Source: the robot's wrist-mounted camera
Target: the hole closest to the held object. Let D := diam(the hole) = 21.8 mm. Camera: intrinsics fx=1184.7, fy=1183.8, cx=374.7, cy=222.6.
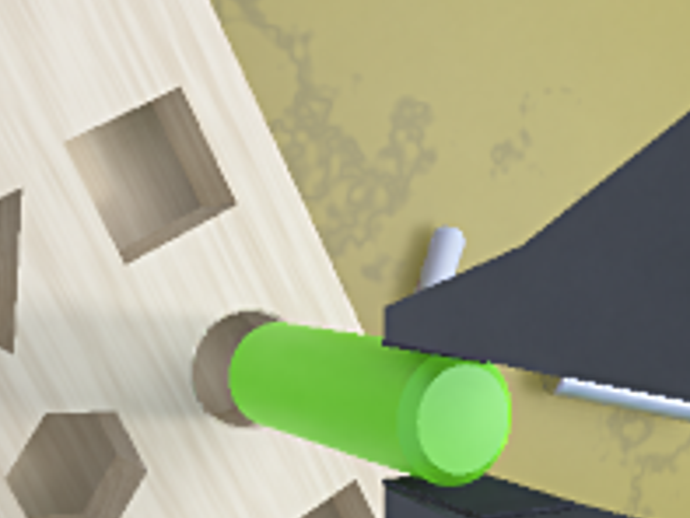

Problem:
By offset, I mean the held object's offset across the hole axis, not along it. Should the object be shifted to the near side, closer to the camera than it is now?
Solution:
Yes
